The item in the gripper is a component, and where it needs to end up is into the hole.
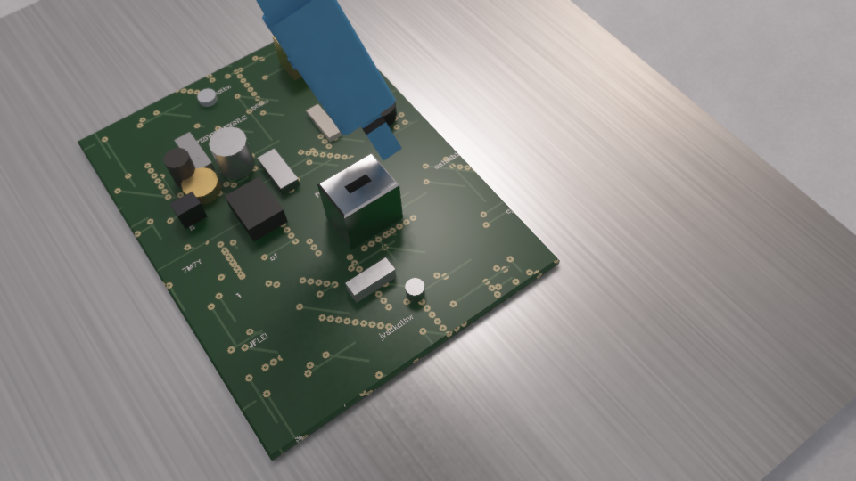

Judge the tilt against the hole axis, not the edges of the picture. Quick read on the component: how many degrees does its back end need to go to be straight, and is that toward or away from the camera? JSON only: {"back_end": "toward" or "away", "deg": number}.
{"back_end": "toward", "deg": 13}
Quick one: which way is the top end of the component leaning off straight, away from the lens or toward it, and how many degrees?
Away from the lens, 13°
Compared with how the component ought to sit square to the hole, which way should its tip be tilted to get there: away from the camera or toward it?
Away from the camera
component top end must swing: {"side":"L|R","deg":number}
{"side":"R","deg":20}
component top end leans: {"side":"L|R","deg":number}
{"side":"L","deg":20}
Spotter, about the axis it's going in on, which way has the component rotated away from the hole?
Clockwise
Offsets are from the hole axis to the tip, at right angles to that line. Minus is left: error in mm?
7 mm
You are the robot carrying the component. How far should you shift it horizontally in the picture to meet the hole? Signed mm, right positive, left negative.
-7 mm
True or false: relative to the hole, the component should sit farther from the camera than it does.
False
